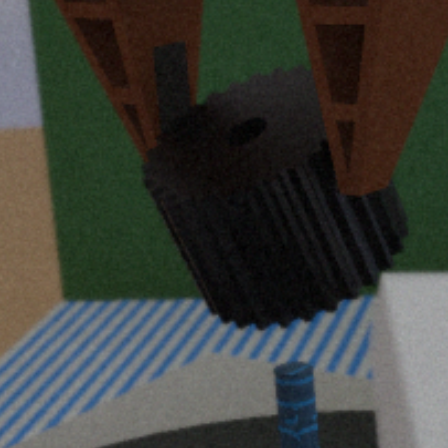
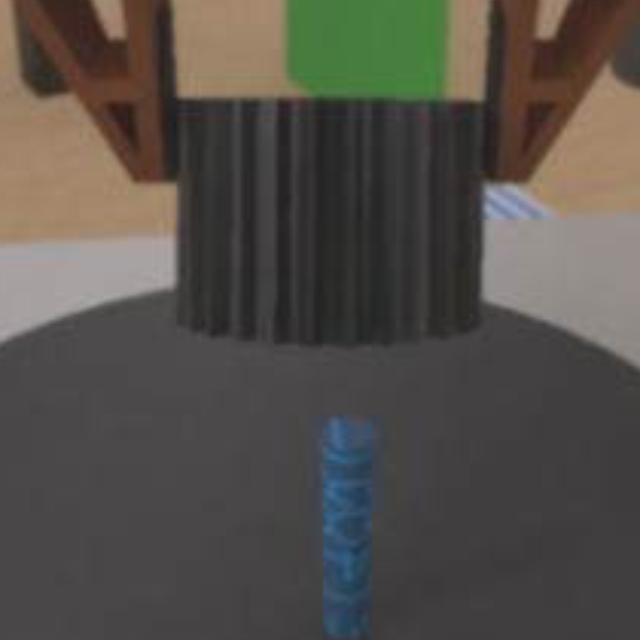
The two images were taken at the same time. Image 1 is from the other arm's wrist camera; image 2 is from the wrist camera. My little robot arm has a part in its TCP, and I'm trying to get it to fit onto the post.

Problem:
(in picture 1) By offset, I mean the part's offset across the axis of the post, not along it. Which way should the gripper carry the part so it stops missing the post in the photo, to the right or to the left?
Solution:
It should carry it to the left.
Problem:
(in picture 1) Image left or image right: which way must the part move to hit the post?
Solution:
Image left
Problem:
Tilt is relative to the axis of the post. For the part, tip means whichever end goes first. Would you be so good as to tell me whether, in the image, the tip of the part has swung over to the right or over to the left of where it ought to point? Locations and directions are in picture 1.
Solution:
It has swung 17° over to the right.
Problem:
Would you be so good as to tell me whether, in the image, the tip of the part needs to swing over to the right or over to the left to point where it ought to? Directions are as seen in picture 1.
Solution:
It needs to swing 17° over to the left.
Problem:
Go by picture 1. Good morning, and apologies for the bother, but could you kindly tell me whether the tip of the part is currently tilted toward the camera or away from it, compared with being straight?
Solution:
Away
